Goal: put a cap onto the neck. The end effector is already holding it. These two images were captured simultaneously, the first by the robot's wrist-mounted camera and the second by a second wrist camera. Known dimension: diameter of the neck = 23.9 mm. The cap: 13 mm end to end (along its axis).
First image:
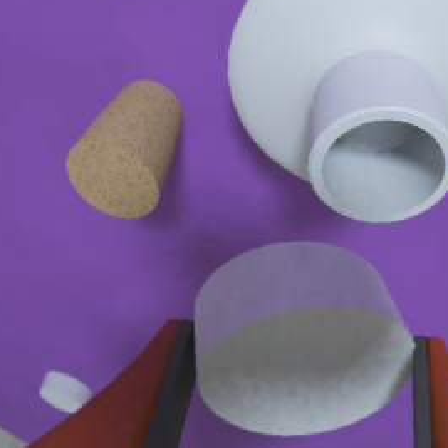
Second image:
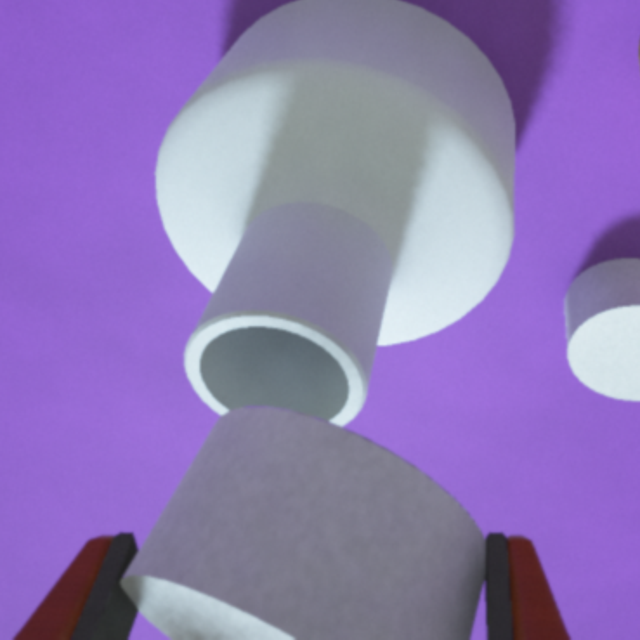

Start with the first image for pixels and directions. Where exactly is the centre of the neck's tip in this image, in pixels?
[384, 171]

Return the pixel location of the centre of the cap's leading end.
[292, 313]

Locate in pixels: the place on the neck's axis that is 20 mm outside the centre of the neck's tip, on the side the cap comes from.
[396, 266]

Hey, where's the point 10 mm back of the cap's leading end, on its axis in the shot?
[306, 364]

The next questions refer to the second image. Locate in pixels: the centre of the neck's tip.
[274, 380]

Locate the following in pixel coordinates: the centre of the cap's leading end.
[346, 495]

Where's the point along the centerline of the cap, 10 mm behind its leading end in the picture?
[291, 629]

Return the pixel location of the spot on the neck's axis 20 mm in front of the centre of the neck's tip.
[208, 562]

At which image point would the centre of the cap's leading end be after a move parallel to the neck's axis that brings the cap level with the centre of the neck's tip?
[383, 324]

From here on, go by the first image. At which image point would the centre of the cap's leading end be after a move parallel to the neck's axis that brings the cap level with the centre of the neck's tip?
[298, 225]

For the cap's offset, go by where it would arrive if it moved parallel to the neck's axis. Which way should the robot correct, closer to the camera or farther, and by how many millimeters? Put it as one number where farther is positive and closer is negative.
-12.3 mm

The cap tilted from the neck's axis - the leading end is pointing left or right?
Left

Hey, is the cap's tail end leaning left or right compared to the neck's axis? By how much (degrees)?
13 degrees right

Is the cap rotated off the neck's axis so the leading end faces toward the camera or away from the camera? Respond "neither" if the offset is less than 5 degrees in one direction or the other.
Away

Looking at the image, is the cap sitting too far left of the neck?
Yes

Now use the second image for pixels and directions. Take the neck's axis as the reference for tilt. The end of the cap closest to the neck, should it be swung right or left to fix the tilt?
It should be swung left.
